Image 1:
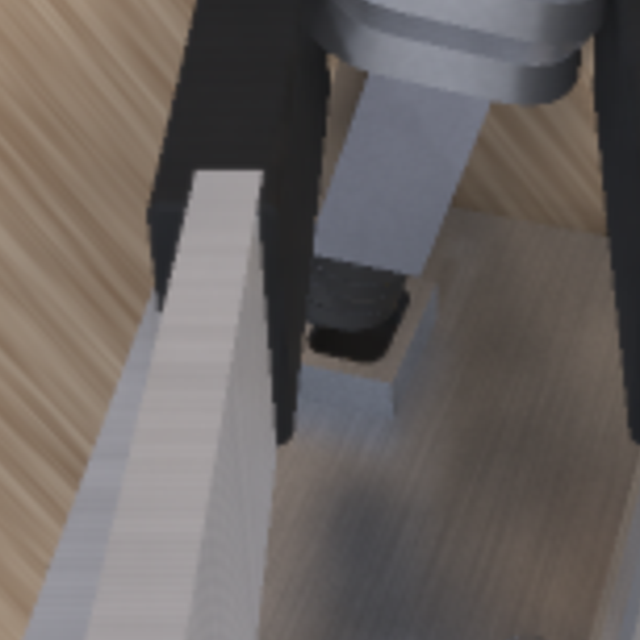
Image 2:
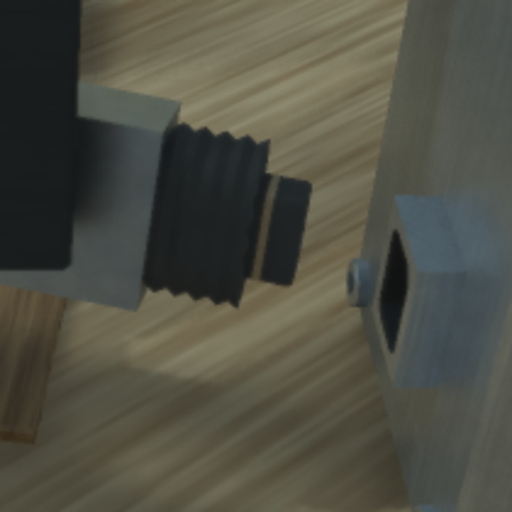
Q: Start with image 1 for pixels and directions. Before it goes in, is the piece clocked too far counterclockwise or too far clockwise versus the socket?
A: counterclockwise
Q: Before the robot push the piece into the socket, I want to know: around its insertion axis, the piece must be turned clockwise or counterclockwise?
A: Clockwise
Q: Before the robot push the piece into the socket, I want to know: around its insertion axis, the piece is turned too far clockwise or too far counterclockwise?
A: Too far counterclockwise
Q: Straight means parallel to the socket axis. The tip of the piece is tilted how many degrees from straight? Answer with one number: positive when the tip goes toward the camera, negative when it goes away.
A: -7°
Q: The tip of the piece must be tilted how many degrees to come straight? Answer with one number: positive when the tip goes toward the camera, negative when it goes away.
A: +7°
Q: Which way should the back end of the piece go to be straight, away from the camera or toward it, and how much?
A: Away from the camera, 7 degrees.
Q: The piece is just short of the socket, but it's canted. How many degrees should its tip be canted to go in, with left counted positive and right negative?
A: -16°
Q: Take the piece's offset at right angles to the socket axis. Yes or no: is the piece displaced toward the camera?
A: Yes
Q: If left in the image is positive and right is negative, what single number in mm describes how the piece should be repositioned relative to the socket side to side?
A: -3 mm
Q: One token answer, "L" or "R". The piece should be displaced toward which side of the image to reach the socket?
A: R
